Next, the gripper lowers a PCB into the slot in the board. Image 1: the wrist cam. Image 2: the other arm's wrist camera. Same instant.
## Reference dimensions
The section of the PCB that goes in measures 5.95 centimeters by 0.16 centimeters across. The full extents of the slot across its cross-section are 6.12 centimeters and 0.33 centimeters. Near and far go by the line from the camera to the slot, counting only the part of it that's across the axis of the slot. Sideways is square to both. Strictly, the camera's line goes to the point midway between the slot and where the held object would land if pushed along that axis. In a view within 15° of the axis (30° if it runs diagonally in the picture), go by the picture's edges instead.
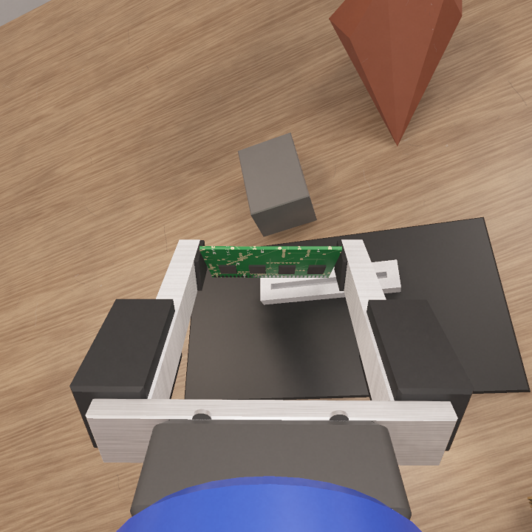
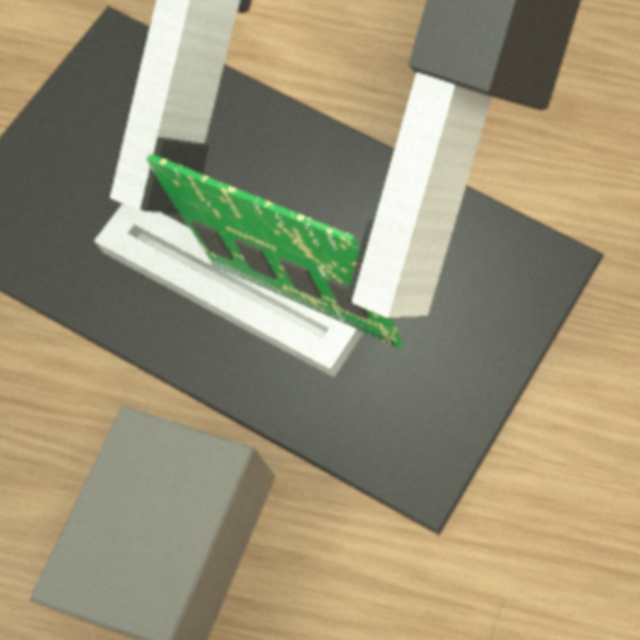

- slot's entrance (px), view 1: [326, 280]
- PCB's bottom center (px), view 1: [270, 276]
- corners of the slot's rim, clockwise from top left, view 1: [270, 283], [386, 271], [387, 277], [270, 289]
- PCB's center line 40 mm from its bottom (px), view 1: [270, 248]
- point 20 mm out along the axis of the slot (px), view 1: [321, 265]
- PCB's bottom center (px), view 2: [305, 304]
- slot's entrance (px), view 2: [226, 280]
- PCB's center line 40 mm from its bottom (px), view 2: [246, 198]
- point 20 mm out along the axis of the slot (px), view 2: [208, 246]
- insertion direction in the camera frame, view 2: [-0.02, 0.35, 0.93]
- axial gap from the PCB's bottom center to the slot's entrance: 14 mm
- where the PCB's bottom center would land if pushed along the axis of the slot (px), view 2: [314, 325]
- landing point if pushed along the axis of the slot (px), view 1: [277, 286]

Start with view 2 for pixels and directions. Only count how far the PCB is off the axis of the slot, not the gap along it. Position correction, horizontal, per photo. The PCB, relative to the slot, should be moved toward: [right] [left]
Left

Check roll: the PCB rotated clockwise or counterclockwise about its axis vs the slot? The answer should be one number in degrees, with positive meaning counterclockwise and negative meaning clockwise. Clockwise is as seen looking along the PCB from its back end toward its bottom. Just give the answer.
-1.3

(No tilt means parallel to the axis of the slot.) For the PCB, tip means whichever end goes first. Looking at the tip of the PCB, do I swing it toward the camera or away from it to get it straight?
Away

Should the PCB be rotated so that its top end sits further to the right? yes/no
yes

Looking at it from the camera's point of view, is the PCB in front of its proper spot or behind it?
front

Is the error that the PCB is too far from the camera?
No
